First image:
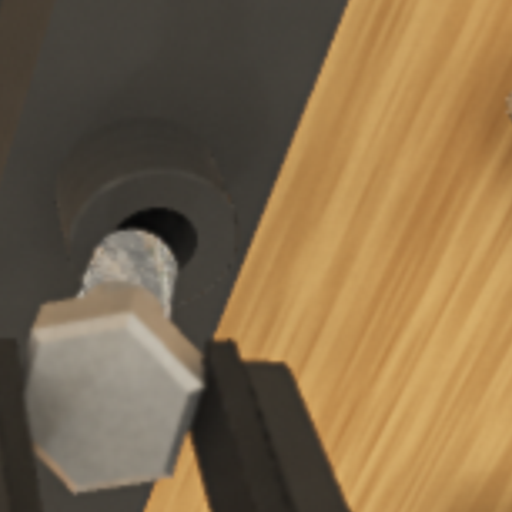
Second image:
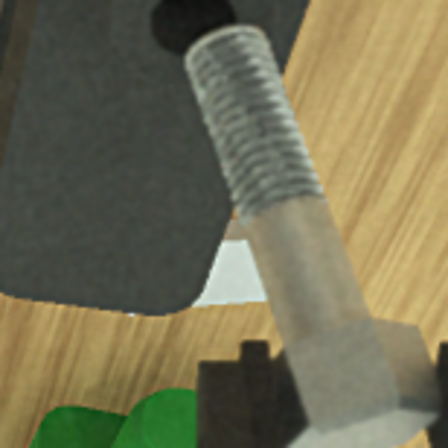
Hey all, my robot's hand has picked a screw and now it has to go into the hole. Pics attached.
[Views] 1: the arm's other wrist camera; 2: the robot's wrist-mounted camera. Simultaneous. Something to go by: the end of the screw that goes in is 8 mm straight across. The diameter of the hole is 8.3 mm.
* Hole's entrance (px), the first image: (154, 243)
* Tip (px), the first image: (133, 268)
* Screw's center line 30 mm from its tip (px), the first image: (109, 370)
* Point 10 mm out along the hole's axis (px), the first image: (173, 305)
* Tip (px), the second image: (224, 48)
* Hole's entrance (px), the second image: (193, 22)
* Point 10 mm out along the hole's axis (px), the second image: (200, 89)
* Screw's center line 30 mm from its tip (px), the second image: (331, 344)
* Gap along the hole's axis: 4.2 mm
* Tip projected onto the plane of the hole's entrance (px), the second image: (221, 21)
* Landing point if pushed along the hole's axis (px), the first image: (126, 244)
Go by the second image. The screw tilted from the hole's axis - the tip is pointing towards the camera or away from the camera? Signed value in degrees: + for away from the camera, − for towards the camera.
-21
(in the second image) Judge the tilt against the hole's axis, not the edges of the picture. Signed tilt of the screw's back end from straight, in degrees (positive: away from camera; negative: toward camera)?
+21°
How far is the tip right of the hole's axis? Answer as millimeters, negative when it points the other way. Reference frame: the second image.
2.7
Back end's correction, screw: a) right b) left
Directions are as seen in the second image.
b
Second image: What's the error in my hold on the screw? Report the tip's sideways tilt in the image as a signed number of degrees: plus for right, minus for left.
-11°
